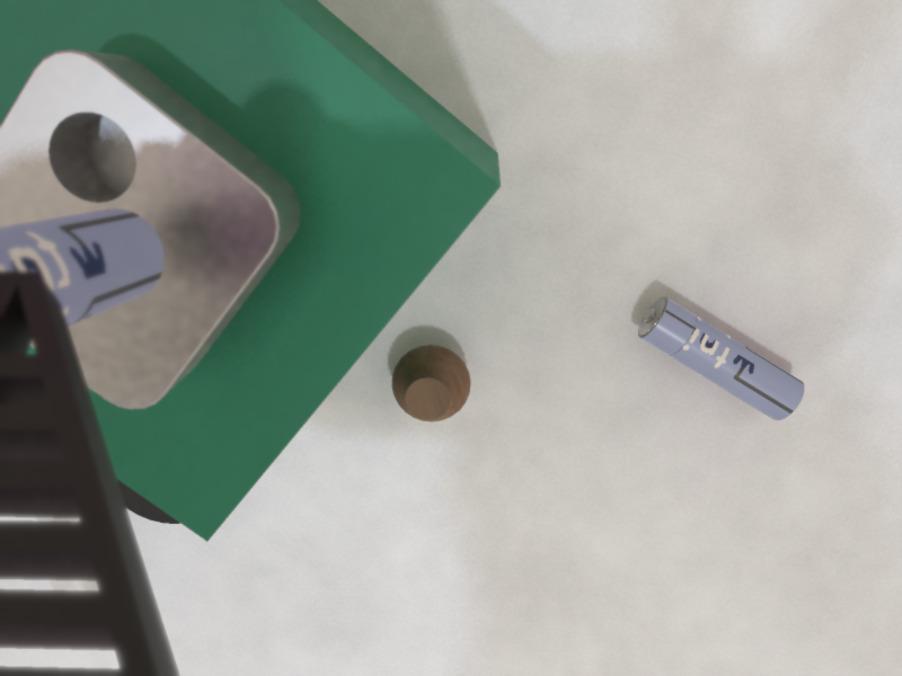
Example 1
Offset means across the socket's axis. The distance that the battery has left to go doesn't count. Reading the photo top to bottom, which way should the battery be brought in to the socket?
Toward the top
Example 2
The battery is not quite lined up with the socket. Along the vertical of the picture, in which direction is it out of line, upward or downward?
Downward
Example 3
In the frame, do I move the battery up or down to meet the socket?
up
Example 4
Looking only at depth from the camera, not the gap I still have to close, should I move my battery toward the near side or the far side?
Toward the far side.
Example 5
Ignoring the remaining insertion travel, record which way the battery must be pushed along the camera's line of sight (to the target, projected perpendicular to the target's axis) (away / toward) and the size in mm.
Away, 4.6 mm
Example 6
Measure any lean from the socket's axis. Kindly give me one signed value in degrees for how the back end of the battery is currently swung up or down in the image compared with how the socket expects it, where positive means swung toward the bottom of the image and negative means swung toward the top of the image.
-4°
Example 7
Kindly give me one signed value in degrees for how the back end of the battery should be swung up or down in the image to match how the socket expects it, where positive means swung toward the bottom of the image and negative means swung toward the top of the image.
+4°
